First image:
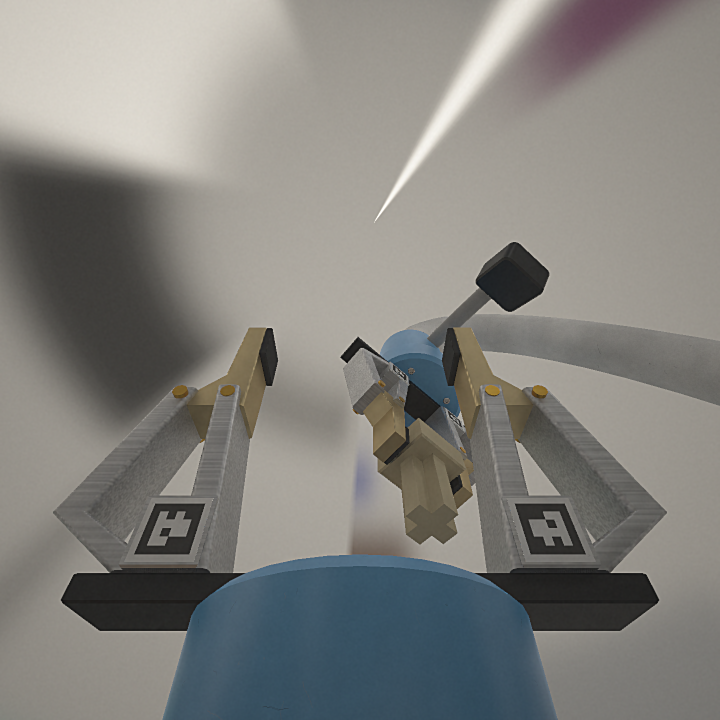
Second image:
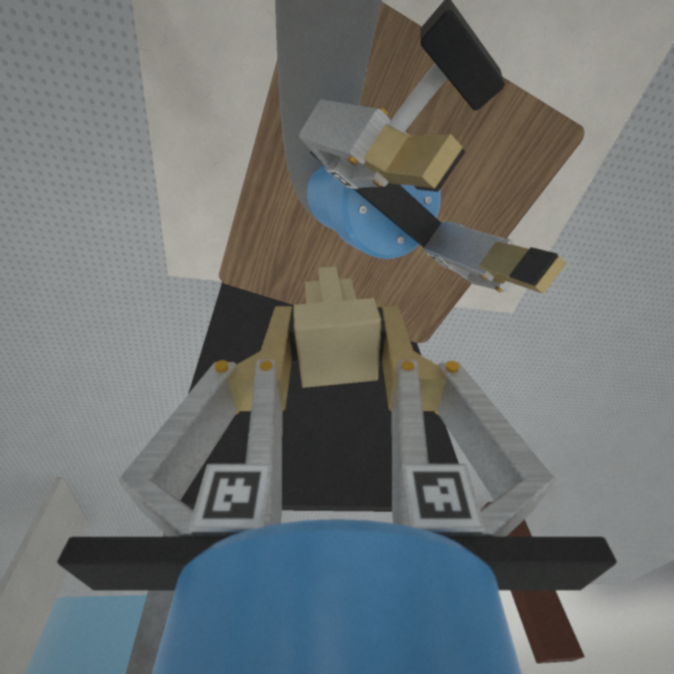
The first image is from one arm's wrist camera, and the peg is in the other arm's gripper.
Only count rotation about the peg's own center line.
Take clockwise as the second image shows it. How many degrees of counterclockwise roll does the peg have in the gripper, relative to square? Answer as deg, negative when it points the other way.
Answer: 2

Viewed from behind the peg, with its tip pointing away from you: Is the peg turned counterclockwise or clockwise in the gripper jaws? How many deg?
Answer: Counterclockwise, 2 degrees
